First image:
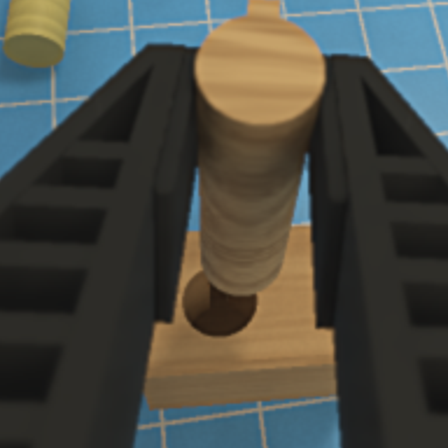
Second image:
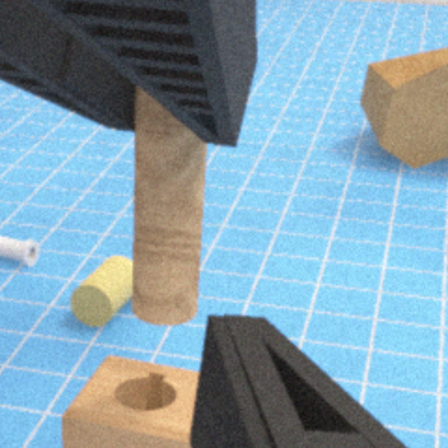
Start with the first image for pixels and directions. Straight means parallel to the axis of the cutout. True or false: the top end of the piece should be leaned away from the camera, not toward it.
True

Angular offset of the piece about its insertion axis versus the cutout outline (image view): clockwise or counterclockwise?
clockwise

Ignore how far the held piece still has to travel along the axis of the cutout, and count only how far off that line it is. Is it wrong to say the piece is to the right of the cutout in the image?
No
